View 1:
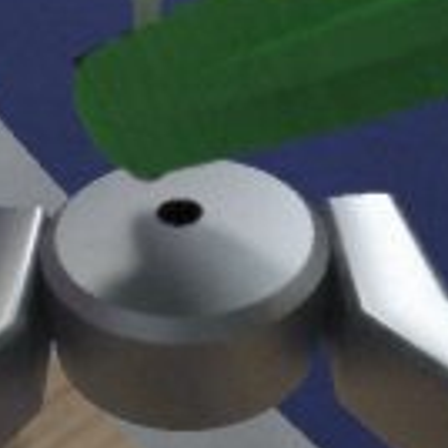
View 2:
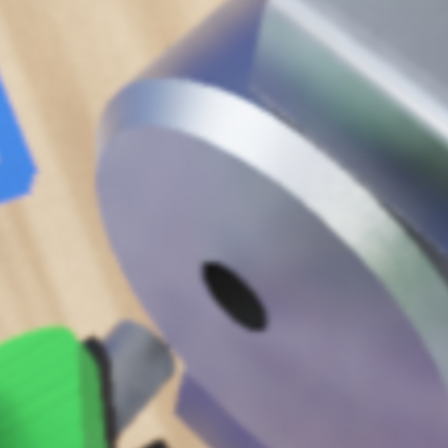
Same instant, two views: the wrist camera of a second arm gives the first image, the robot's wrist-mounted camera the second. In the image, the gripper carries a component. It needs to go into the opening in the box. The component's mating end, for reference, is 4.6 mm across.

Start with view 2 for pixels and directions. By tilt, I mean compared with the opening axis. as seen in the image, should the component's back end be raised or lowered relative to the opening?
it should be raised.

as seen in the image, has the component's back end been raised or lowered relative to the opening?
it's been lowered.

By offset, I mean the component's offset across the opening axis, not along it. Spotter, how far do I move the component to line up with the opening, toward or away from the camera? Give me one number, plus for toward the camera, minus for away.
+3.9 mm

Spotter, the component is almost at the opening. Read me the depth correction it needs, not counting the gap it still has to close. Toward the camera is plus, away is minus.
+3.9 mm

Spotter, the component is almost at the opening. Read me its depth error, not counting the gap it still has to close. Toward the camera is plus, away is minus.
-3.9 mm
